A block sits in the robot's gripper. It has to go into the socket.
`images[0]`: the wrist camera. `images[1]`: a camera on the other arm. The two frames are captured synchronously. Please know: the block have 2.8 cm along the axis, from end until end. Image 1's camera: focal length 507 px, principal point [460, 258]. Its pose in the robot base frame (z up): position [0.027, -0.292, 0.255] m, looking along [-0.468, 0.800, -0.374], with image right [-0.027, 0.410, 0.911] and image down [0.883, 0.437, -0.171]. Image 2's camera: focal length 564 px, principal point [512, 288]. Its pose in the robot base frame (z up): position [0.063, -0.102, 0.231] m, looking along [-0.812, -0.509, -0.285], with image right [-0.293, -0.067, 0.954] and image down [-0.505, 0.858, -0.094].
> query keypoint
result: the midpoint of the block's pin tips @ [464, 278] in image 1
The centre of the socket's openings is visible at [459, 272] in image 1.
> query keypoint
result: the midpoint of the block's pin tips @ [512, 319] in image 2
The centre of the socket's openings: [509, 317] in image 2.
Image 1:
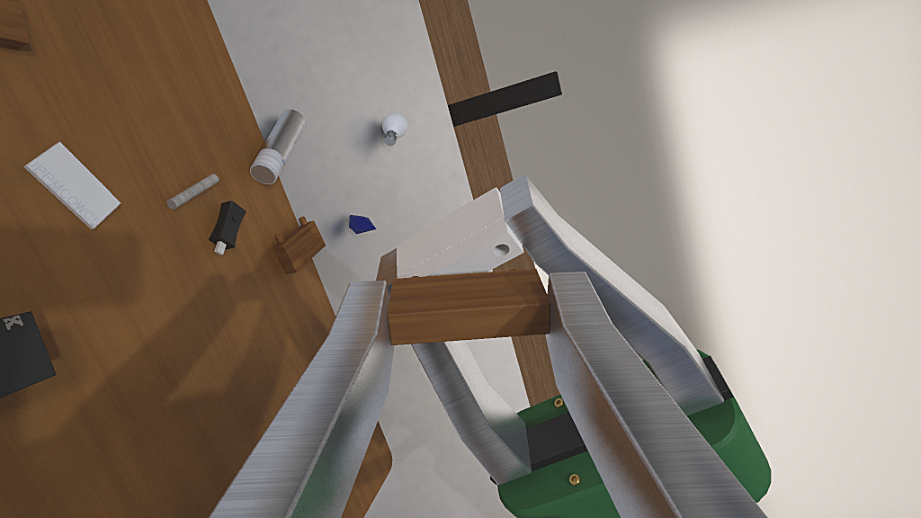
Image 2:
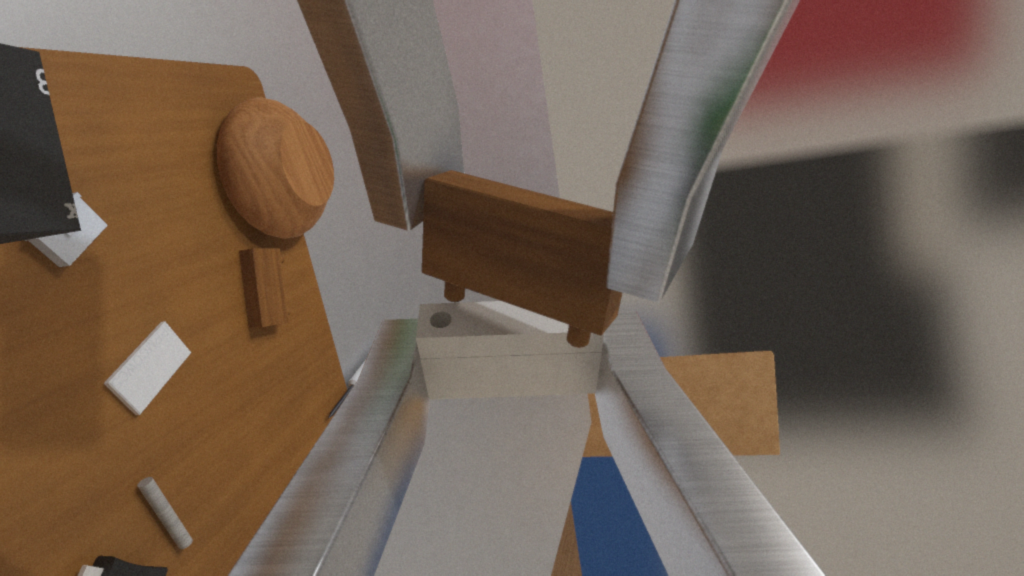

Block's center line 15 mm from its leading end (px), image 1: [467, 301]
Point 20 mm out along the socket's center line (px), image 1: [465, 320]
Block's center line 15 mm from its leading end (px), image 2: [520, 258]
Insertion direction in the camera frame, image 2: [0.02, 0.71, 0.70]
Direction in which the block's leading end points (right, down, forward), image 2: [-0.10, 0.89, 0.45]
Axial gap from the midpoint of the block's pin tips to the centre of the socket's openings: 1.3 mm
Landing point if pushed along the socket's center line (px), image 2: [512, 323]
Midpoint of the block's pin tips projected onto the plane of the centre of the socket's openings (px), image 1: [464, 275]

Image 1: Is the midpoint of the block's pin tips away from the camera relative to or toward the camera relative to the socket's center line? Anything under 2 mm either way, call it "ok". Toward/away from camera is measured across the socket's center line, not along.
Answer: ok

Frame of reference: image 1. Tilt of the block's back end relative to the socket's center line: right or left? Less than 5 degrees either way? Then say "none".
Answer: none

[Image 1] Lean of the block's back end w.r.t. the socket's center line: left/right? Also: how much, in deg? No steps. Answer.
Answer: 1 degree left

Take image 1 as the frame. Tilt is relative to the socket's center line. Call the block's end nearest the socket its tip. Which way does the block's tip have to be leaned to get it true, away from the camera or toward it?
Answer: Toward

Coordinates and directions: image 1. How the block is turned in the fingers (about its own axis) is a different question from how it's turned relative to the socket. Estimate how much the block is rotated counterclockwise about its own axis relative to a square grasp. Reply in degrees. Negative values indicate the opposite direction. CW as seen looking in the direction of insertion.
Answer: 1

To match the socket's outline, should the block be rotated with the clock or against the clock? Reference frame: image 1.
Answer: against
